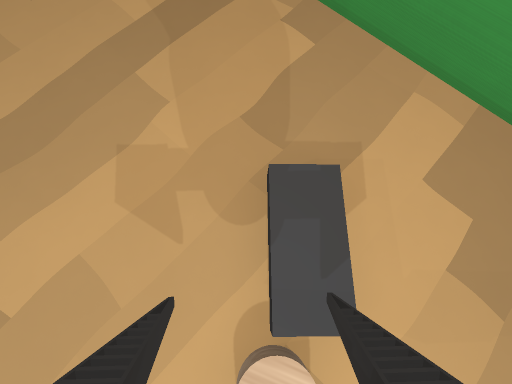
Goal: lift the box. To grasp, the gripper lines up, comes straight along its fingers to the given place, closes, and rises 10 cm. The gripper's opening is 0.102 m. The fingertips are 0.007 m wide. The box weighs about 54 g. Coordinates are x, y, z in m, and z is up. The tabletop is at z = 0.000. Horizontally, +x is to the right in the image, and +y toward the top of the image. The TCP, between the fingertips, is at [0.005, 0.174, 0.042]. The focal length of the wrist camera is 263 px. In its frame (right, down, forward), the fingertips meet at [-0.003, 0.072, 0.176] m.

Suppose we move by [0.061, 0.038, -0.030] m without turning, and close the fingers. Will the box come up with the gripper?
Yes.
